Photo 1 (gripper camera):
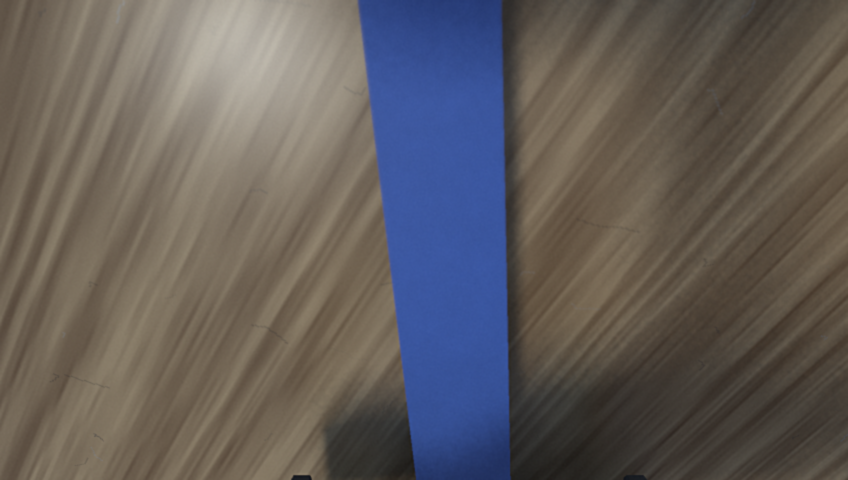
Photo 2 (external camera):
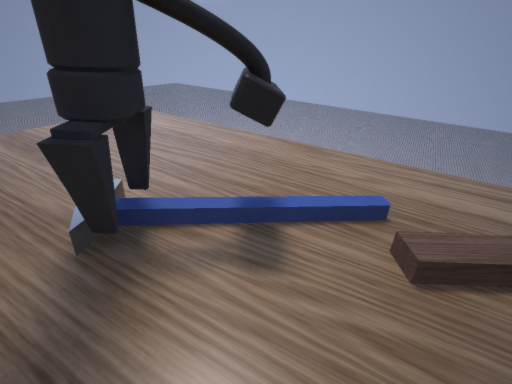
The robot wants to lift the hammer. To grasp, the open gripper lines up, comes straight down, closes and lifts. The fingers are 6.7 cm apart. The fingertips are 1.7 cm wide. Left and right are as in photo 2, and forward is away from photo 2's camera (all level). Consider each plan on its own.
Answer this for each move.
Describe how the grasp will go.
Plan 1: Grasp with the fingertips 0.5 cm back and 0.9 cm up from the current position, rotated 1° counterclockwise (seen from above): The fingers miss it, and close on air.
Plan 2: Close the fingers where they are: It's held firmly, and lifts cleanly.
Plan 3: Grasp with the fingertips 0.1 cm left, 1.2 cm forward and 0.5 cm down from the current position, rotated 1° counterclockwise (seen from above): It's held firmly, and lifts cleanly.
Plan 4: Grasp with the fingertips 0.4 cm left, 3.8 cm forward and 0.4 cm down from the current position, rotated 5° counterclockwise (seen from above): A finger hits the hammer on the way in.
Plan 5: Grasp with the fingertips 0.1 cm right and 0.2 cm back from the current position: It's held firmly, and lifts cleanly.
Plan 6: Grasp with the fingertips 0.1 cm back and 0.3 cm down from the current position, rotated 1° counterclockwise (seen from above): It's held firmly, and lifts cleanly.
